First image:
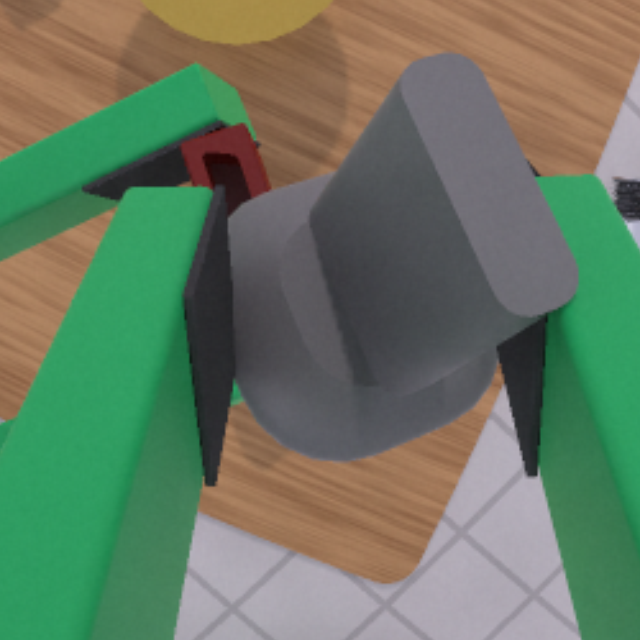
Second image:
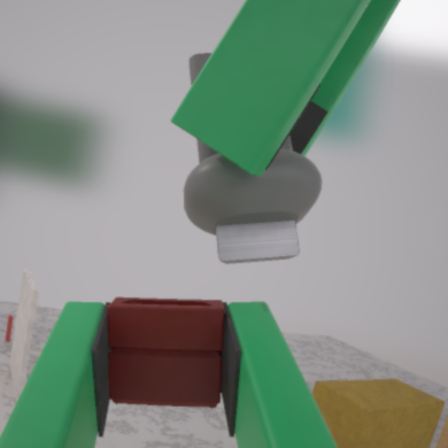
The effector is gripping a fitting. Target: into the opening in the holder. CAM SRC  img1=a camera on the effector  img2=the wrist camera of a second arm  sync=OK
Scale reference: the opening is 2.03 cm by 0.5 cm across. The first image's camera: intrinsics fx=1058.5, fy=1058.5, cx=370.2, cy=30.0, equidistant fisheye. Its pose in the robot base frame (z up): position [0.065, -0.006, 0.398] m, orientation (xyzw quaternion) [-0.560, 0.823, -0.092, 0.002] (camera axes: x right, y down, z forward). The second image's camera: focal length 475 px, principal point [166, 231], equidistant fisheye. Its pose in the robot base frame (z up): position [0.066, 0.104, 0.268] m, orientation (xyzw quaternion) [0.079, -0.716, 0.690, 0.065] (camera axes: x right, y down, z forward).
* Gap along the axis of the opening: 9.5 mm
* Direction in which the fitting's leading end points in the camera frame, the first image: [-0.28, 0.49, 0.82]
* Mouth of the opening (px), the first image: [239, 214]
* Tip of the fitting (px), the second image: [259, 259]
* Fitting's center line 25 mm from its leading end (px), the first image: [377, 288]
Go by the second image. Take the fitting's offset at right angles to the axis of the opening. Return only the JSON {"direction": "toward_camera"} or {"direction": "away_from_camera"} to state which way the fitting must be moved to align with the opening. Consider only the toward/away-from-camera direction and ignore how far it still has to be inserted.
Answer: {"direction": "toward_camera"}
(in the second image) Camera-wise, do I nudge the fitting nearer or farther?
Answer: nearer
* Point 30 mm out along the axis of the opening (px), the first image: [209, 175]
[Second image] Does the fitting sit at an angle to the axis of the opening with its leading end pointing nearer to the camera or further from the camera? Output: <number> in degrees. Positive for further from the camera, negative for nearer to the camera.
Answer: -19
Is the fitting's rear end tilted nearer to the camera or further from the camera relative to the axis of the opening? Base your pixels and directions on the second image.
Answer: Further
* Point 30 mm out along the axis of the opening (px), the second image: [168, 168]
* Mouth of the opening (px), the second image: [166, 302]
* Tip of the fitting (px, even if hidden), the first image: [321, 341]
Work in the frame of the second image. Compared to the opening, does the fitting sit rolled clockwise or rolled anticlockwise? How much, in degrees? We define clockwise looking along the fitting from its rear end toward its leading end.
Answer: 3 degrees anticlockwise
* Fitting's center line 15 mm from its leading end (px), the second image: [251, 199]
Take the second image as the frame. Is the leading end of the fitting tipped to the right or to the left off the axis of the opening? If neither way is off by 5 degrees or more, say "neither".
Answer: Right
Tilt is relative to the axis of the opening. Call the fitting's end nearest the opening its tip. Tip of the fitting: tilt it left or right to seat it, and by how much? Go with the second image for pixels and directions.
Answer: Left by 6°
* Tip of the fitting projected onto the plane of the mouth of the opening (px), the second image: [257, 299]
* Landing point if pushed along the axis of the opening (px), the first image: [323, 343]
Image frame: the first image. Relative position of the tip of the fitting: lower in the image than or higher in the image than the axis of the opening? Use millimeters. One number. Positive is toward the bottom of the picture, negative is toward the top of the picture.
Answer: +18.0
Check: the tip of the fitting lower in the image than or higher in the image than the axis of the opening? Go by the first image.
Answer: Lower
